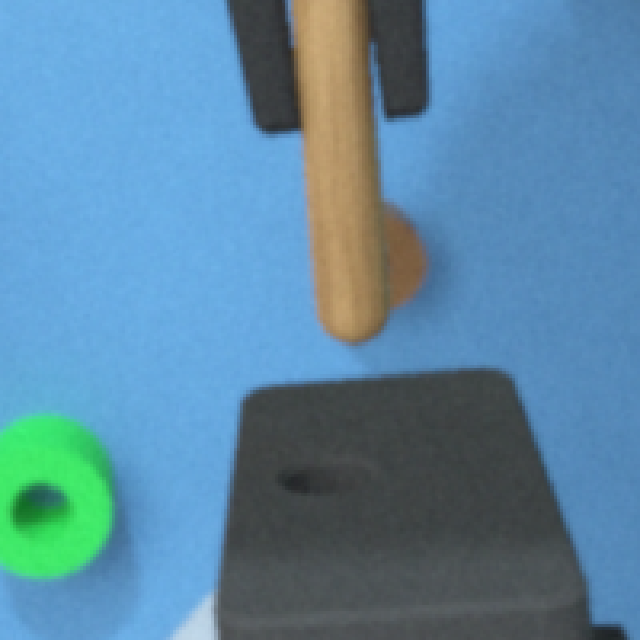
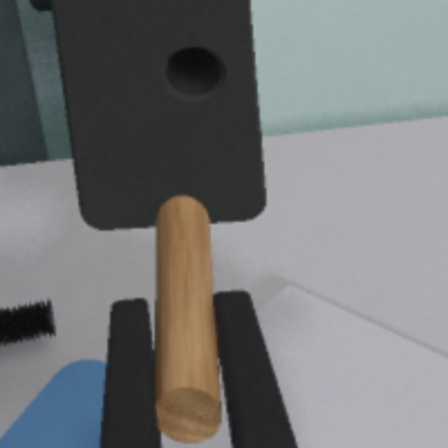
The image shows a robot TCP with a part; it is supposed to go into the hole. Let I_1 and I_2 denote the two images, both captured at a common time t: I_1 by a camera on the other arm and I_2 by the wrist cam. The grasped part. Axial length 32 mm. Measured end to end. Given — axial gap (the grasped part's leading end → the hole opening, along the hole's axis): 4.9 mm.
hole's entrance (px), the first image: (327, 473)
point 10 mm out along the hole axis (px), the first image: (312, 339)
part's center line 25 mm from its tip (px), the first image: (332, 42)
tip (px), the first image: (355, 342)
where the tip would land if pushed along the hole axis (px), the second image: (180, 182)
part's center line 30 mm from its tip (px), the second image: (187, 398)
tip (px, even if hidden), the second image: (182, 208)
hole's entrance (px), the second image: (193, 74)
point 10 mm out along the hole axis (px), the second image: (199, 121)

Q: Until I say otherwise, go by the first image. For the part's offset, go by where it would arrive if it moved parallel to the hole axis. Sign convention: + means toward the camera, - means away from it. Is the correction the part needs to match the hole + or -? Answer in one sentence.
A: The correction is +.

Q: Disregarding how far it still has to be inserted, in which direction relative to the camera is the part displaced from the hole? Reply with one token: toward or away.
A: away
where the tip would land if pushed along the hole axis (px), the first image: (362, 401)

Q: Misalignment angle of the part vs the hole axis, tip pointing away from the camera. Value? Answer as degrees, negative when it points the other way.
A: 3.0

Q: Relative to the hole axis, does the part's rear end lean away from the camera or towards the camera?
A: towards

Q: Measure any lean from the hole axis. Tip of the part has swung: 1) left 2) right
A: 1

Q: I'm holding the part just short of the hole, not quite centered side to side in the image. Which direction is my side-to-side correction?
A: Leftward.

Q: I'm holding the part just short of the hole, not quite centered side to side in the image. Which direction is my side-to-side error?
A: Rightward.

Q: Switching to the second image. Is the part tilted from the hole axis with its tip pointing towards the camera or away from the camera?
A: away

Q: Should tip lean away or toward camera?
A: toward
